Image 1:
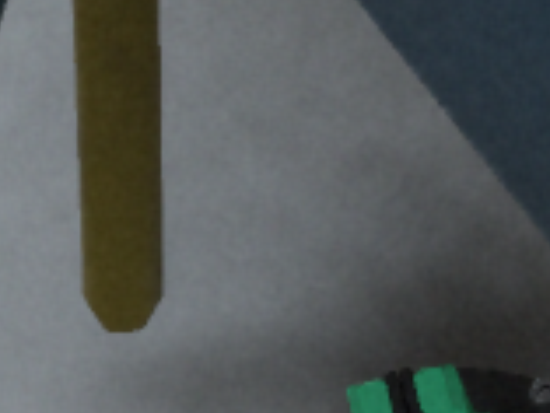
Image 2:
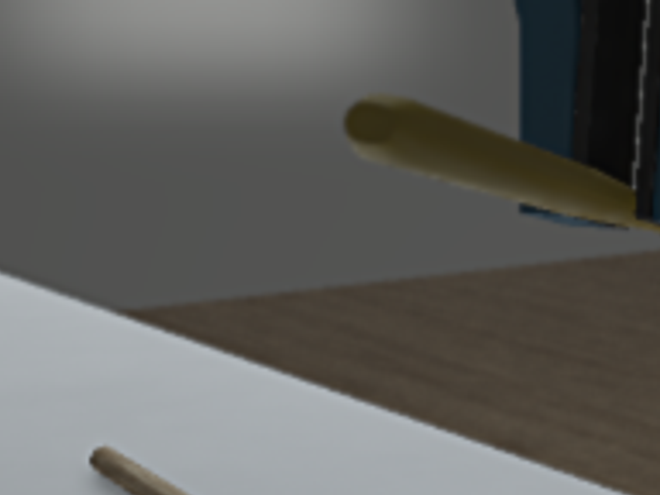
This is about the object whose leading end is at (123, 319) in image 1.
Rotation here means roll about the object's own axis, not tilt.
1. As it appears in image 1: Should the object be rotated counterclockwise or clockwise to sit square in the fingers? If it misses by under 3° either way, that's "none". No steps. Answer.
Clockwise

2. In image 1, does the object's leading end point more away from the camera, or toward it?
Away

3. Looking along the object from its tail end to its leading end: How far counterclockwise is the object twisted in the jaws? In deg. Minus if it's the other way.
+6.8

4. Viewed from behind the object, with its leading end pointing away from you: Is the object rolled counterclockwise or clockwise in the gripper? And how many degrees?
6.8° counterclockwise

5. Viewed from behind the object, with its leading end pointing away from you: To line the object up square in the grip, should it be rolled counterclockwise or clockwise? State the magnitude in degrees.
6.8° clockwise
